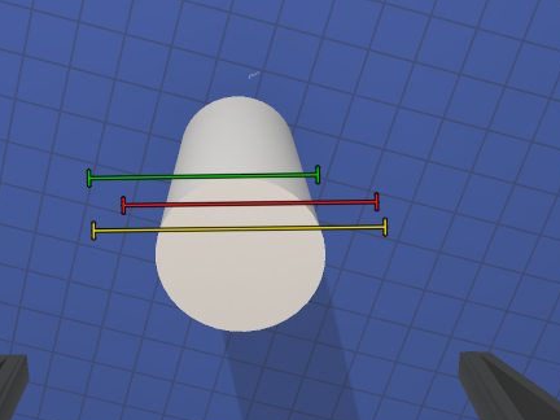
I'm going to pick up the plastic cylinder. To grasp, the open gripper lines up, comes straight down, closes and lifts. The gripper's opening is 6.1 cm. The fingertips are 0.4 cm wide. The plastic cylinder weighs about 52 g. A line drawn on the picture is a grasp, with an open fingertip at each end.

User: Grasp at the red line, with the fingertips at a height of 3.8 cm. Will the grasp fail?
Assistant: No.
